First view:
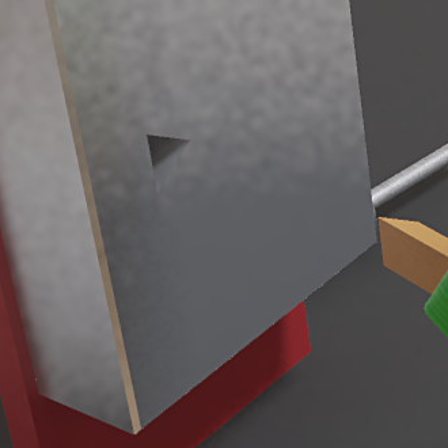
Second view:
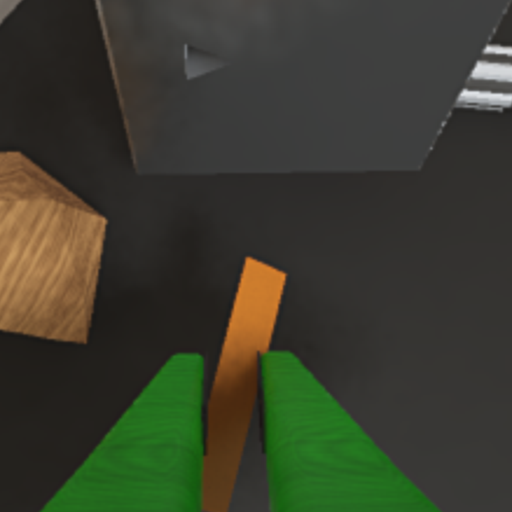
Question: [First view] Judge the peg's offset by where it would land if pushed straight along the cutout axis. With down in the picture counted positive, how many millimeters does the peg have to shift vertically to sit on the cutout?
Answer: -2.9 mm
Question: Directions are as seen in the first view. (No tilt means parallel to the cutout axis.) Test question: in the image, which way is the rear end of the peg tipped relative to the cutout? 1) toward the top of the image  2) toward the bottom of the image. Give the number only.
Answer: 2
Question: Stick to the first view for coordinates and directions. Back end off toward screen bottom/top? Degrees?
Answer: Toward screen bottom, 10.4°
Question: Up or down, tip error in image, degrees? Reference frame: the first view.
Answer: Up 10.4°
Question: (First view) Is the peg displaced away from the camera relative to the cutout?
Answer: Yes
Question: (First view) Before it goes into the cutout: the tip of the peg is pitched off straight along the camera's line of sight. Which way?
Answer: Away from the lens
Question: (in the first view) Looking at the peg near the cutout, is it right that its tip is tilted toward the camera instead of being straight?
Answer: No
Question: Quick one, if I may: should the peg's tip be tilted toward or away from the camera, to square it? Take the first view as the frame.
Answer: Toward
